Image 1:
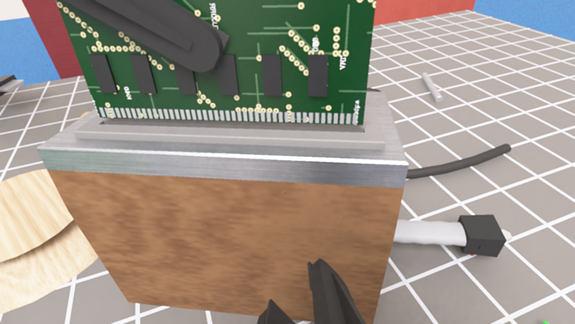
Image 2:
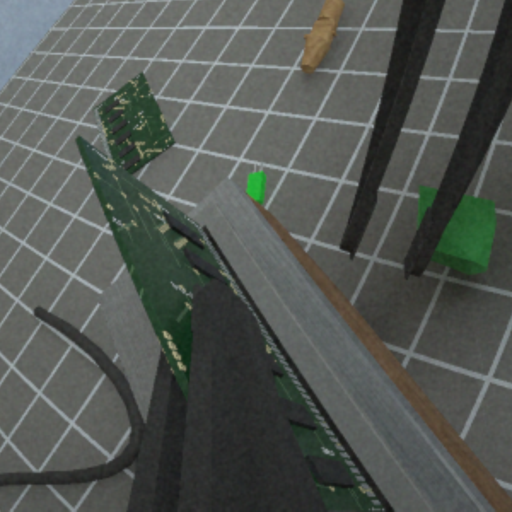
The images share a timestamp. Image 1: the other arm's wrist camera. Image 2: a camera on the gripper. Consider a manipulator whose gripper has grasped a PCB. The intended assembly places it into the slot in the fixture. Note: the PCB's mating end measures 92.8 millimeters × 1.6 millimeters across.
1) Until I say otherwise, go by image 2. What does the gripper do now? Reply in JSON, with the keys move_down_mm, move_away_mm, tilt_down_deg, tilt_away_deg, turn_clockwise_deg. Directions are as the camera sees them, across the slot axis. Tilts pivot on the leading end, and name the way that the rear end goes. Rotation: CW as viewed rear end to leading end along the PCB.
{"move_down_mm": 0.0, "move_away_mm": 0.0, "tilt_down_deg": 0, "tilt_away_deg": 0, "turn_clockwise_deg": 0}
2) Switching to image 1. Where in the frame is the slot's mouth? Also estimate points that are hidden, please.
(225, 126)
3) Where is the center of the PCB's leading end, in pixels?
(224, 120)
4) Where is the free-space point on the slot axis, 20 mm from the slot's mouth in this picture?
(217, 69)
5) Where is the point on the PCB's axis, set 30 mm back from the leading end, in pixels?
(211, 27)
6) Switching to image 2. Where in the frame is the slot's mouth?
(277, 349)
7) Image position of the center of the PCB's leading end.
(273, 346)
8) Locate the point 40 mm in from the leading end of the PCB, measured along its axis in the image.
(159, 286)
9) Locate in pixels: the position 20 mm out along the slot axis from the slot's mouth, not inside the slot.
(229, 324)
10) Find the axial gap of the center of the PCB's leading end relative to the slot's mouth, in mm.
2 mm
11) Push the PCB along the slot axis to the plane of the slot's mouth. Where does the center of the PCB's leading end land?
(277, 349)
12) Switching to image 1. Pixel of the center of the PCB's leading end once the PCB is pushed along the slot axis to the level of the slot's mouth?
(225, 126)
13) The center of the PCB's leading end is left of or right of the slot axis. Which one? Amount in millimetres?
0 mm
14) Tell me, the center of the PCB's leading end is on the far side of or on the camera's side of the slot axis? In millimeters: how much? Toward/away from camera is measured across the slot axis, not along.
0 mm
